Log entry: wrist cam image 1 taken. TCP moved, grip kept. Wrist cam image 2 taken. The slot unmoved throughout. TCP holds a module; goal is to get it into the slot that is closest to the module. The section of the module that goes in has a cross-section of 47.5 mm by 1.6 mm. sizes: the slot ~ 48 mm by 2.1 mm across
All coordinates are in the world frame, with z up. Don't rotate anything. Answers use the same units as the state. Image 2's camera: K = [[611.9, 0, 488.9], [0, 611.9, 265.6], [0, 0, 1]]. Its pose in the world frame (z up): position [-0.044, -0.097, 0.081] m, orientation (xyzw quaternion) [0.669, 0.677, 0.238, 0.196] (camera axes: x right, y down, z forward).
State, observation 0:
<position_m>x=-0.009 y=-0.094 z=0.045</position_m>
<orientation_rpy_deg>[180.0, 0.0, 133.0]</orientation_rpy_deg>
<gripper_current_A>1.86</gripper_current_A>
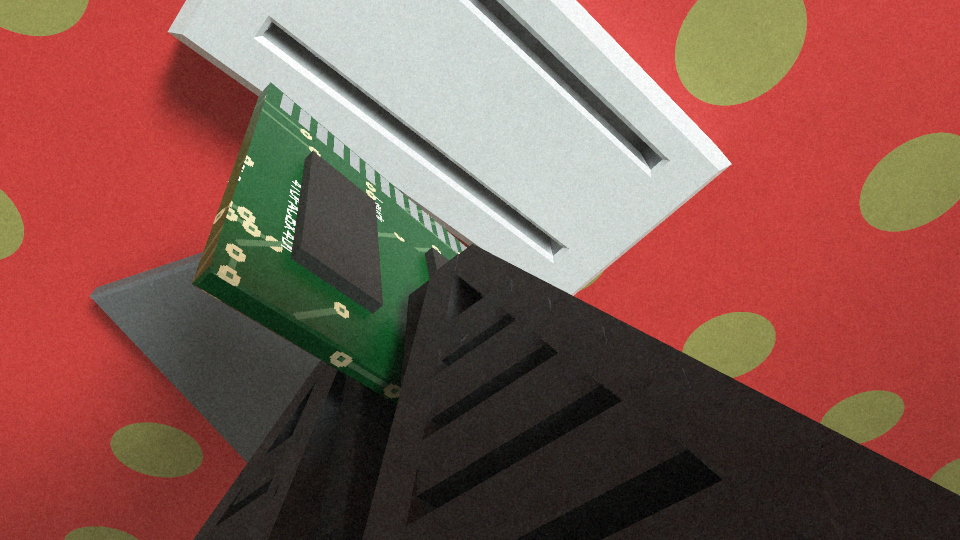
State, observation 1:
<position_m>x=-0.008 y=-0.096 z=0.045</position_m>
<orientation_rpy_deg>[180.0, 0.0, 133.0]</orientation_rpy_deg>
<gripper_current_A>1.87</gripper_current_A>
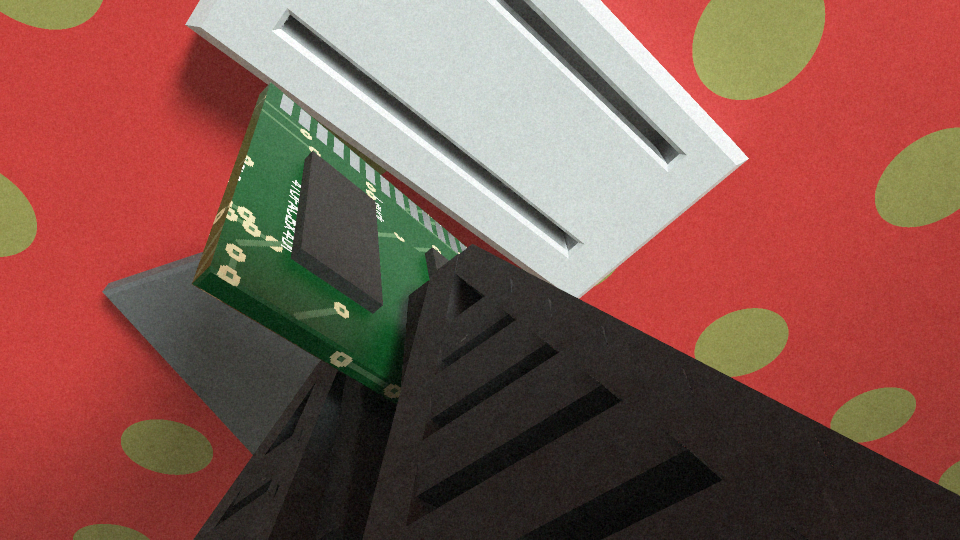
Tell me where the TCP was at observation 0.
x=-0.009 y=-0.094 z=0.045
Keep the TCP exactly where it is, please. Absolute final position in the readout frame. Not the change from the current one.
x=-0.008 y=-0.096 z=0.045
